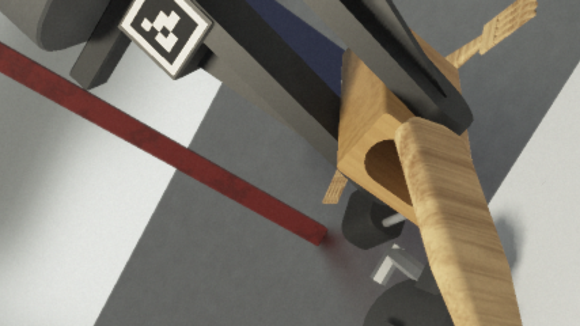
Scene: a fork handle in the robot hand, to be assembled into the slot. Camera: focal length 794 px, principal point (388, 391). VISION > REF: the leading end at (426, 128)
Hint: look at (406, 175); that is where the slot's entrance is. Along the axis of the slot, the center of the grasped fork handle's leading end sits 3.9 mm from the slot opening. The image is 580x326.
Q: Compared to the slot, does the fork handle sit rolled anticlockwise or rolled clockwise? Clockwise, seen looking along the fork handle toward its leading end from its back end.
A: anticlockwise
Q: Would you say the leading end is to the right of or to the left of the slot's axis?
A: right
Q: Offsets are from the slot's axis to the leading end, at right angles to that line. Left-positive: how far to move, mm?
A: 5 mm
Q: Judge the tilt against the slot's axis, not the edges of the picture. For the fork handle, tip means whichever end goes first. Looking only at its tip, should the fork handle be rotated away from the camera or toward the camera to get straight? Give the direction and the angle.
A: Away from the camera, 9°
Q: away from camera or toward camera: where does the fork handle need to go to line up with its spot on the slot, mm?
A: away from camera, 13 mm
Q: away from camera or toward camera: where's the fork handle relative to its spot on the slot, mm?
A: toward camera, 13 mm
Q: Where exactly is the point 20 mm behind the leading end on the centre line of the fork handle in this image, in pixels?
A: (448, 196)
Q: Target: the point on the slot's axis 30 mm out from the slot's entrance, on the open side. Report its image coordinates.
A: (411, 262)
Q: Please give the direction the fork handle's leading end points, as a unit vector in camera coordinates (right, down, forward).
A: [-0.18, -0.82, 0.54]
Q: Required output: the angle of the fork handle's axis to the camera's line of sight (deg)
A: 41
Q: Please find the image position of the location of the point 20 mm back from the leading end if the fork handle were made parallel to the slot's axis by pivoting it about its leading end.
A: (431, 185)
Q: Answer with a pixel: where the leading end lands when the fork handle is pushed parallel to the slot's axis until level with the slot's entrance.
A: (425, 119)
